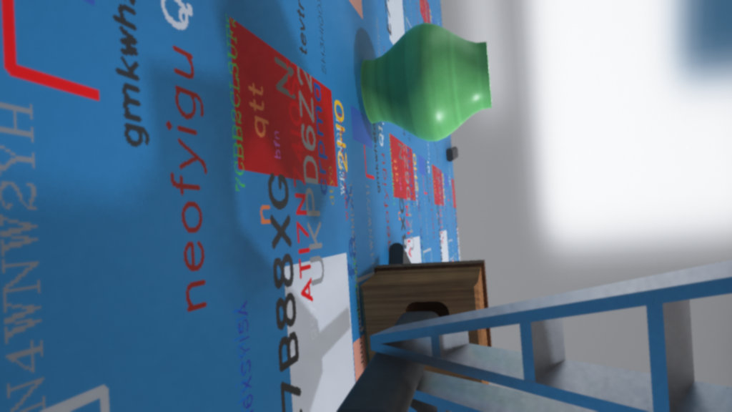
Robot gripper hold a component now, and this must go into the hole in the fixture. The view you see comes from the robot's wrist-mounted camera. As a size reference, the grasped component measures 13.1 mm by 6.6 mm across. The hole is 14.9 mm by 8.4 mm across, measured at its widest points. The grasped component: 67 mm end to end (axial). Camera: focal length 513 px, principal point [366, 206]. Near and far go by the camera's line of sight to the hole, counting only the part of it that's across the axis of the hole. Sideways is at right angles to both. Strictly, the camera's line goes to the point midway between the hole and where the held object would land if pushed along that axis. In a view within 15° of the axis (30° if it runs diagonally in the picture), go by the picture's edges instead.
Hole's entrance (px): [426, 314]
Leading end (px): [419, 322]
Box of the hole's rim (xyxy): [404, 301, 449, 326]
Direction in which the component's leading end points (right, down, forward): [0.25, -0.07, 0.97]
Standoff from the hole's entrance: 11 mm
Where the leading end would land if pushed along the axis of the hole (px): [424, 312]
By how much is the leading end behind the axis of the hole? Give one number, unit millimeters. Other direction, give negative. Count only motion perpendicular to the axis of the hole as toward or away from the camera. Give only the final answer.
0
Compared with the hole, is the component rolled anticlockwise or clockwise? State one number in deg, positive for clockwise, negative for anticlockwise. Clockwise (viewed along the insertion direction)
0
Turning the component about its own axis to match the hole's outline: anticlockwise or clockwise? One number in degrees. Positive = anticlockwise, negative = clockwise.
0
